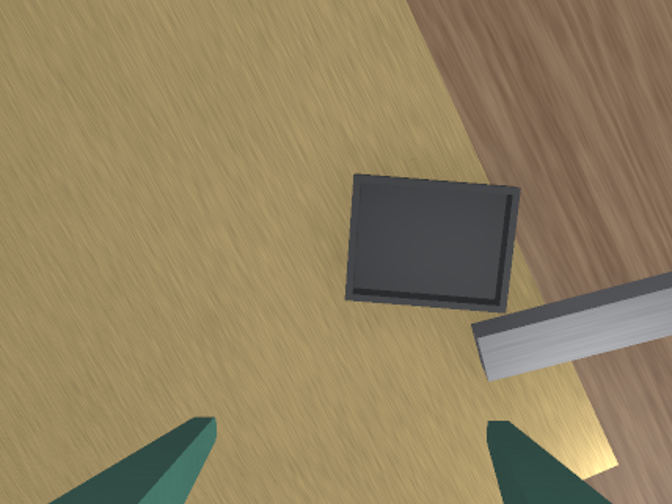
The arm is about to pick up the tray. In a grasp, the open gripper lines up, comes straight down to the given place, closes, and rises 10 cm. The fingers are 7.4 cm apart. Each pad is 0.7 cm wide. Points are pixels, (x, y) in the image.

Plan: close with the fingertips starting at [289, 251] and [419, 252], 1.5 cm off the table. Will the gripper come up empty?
No
